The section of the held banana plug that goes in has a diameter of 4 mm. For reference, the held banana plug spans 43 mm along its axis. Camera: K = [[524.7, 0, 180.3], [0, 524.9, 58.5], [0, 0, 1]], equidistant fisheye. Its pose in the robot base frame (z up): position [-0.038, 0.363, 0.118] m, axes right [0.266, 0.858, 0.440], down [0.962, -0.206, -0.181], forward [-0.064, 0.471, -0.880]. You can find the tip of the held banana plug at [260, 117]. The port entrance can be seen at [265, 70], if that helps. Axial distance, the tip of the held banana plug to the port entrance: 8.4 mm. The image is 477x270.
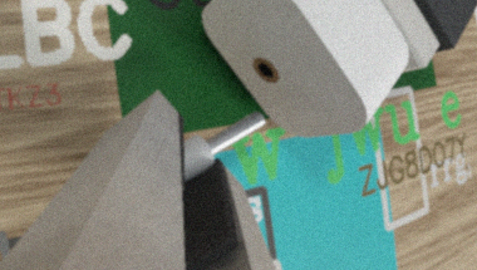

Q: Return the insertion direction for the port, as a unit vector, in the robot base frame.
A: [-0.43, 0.90, 0.00]
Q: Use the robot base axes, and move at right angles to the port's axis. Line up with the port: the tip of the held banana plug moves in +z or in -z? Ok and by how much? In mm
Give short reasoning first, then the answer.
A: Move right ≈ -6.9 mm, along [0.85, 0.41, 0.34]
Move away from the camera ≈ -4.2 mm, along [0.30, 0.15, -0.94]
z: -6.9 × 0.34 + -4.2 × -0.94 = 1.6 mm
Answer: 1.6 mm +z
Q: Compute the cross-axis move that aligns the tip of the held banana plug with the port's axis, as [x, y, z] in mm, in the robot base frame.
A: [-7.1, -3.4, 1.6]
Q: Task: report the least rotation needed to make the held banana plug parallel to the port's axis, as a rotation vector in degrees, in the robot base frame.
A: [0, 0, 16]
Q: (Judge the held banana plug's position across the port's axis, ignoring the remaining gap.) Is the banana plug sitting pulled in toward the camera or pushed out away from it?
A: Pushed out away from the camera, 4.2 mm.
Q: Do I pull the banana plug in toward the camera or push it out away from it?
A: Pull it in toward the camera, 4.2 mm.
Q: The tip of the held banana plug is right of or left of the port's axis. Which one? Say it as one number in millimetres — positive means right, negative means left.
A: 6.9
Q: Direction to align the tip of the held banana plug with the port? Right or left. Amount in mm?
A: 6.9 mm left
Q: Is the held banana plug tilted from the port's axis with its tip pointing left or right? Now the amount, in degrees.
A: 15° right
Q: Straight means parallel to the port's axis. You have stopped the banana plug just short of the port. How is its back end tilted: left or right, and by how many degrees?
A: Left, 15°
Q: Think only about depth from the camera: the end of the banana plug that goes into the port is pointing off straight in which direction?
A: Away from the camera
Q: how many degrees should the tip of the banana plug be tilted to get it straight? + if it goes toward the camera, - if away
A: +6°
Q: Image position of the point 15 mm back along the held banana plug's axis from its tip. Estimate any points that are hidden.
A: [213, 145]
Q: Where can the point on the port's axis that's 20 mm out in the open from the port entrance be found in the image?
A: [214, 124]
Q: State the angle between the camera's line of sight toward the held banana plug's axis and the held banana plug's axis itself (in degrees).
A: 56
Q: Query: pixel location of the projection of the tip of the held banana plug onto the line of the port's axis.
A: [245, 92]
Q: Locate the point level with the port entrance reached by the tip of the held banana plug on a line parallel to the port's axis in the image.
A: [280, 95]
